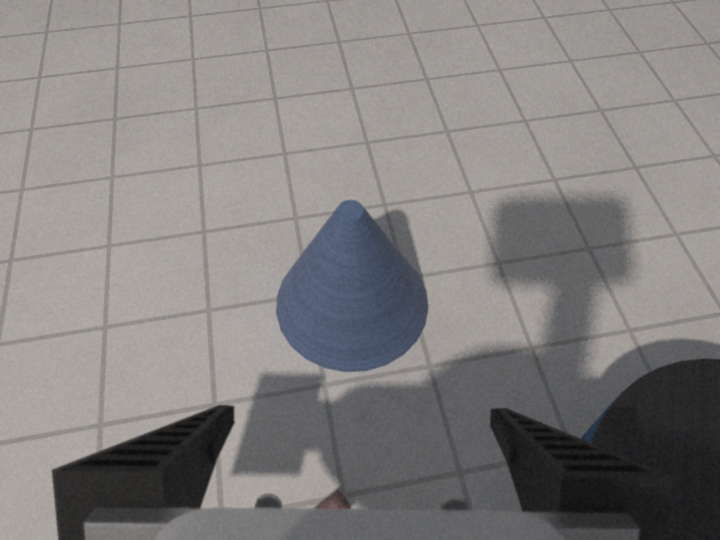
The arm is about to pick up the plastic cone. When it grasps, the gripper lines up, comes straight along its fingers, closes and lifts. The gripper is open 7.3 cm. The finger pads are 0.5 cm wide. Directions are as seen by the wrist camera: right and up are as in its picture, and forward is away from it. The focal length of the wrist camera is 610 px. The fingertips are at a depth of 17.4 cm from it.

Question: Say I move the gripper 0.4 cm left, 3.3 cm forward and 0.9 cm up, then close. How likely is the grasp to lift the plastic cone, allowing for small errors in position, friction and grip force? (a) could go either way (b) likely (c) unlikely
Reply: c

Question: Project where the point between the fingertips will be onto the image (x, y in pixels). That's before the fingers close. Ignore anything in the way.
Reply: (350, 367)
